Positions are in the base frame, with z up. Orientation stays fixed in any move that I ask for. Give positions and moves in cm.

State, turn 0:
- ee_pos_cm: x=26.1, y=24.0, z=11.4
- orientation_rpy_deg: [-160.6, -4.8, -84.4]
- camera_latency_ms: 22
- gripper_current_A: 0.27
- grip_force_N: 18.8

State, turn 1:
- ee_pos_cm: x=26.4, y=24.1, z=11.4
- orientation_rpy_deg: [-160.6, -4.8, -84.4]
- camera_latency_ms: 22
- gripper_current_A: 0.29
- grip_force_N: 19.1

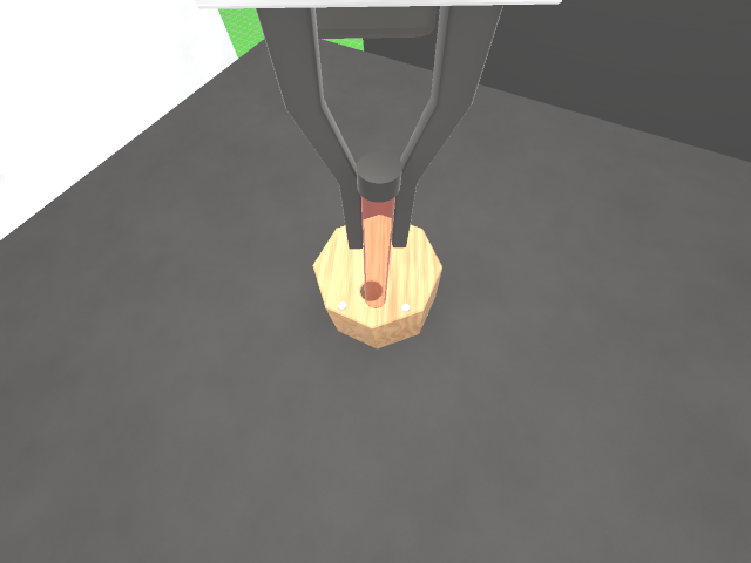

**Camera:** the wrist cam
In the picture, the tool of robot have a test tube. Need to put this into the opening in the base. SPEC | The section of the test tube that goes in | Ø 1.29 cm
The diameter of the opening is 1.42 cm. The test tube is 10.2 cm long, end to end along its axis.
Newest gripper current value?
0.29 A
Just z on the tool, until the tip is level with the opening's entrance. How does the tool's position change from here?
x=0.0, y=0.0, z=-0.5
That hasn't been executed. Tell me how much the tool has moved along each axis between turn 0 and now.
x=0.3, y=0.1, z=0.0
